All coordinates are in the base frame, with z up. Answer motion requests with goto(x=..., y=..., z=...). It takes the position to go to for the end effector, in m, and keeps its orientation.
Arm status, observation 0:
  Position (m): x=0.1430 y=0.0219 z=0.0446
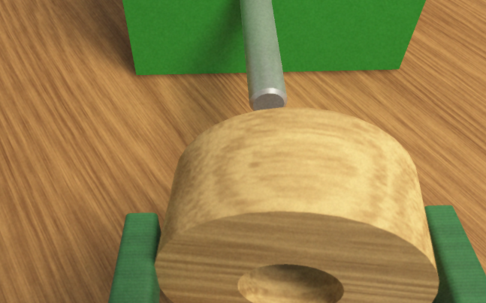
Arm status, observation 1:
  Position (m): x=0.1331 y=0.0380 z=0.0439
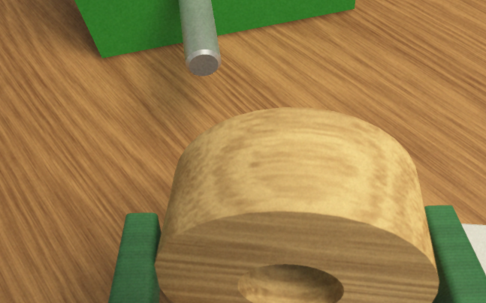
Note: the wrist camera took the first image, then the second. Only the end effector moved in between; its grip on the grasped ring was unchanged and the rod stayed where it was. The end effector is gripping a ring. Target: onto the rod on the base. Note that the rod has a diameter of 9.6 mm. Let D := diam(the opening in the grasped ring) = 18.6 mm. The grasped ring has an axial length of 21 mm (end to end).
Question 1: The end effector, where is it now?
x=0.1331 y=0.0380 z=0.0439
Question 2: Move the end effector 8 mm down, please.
goto(x=0.1331, y=0.0380, z=0.0359)
